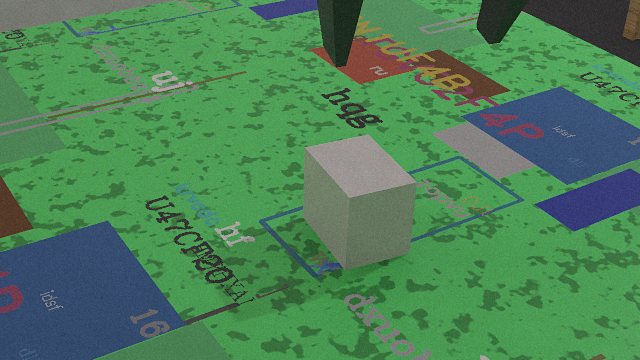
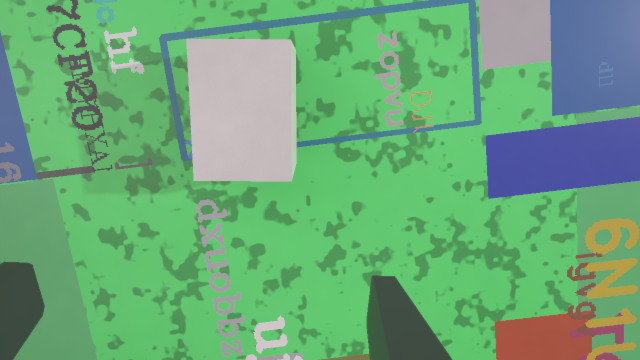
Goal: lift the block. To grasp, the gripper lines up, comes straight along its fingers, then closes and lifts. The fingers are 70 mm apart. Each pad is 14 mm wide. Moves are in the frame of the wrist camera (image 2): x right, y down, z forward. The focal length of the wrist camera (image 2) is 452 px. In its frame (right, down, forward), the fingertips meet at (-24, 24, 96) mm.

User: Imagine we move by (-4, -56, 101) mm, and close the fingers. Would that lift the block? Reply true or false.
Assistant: true

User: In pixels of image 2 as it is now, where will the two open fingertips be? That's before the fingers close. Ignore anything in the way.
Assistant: (174, 103) and (335, 110)

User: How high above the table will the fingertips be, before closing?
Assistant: 11 mm
